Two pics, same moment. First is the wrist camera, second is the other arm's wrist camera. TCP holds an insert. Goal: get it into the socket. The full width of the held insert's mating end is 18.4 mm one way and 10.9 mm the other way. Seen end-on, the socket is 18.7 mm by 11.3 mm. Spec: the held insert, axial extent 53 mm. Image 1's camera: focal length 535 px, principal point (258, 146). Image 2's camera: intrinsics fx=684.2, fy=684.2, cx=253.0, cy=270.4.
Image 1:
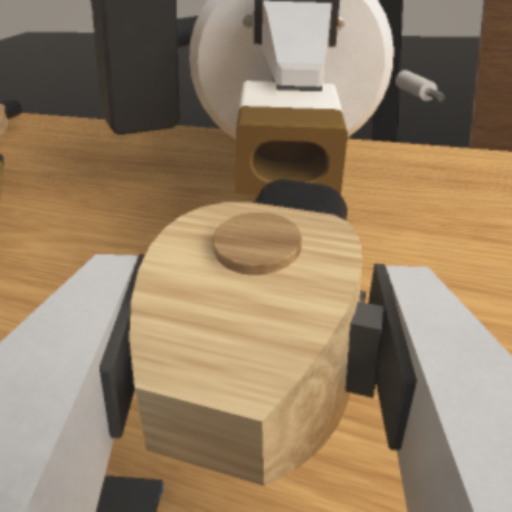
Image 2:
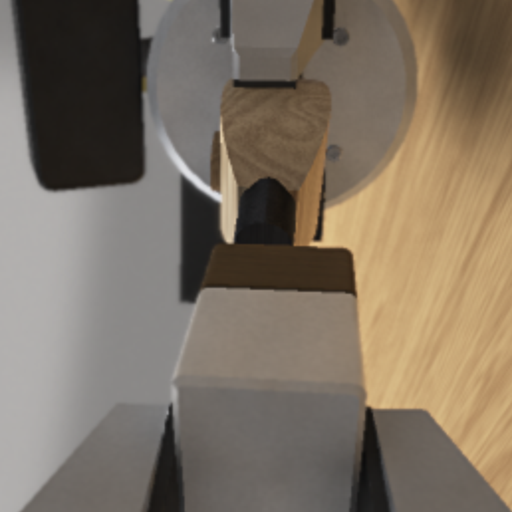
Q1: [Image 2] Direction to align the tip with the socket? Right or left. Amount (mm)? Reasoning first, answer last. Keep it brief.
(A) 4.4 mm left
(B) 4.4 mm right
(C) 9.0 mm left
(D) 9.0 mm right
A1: Tip at (262, 259), socket at (280, 327)
Gap along the axis ≈ 25.7 mm
Pushed straight in, it lands at (249, 336)
Its miss has a component of 29.5 px left
Scale that way ≈ 6.69 px/mm
Offset = 29.5 / 6.69 = 4.4 mm
Final answer: B

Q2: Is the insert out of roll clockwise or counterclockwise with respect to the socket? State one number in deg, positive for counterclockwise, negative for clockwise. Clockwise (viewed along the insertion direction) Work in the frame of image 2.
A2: 3

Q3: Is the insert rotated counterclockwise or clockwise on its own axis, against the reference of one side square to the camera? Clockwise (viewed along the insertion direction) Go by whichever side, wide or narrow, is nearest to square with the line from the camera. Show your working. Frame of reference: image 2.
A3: Across its tip, its midline runs from (234, 257) to (290, 261)
Square to the camera, that would run from (234, 256) to (290, 262)
So it's rolled about 2° clockwise
Final answer: clockwise

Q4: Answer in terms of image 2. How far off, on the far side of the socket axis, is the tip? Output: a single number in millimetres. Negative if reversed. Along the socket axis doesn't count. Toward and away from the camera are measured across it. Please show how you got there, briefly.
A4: Image 2: tip at (262, 259), socket at (280, 327)
Image 1: tip at (303, 204), socket at (289, 162)
Let g be the gap along the axis, d the offset away from image 2's camera, and s the offset to the right in image 2
s ≈ -4.4 mm
In image 2 it looks 12.1 mm out along the axis: 0.54 g - 0.84 d - 0.03 s = 12.1
In image 1 it looks 2.3 mm across the axis (right is positive): 1.0 d = 2.3
Solving: g = 25.7 mm, d = 2.3 mm
Final answer: 2.3

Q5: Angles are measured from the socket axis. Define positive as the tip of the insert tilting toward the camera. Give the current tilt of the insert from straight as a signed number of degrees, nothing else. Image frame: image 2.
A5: -16

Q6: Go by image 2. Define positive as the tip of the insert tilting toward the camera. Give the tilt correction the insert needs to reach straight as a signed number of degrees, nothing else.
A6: 16

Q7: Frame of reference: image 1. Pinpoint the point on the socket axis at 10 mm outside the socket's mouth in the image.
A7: (290, 183)

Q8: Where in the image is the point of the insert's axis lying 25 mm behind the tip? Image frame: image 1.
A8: (267, 283)

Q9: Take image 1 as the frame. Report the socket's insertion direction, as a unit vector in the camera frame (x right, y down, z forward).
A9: [0.03, -0.45, 0.89]

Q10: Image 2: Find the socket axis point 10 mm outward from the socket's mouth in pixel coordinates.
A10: (283, 294)

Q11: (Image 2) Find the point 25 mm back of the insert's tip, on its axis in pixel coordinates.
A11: (270, 178)

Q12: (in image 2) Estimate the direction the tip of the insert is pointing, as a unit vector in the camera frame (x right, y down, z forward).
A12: [-0.08, 0.69, -0.72]

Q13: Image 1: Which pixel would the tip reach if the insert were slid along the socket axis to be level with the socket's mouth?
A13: (298, 146)

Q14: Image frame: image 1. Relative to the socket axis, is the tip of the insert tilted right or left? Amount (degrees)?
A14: 16 degrees right
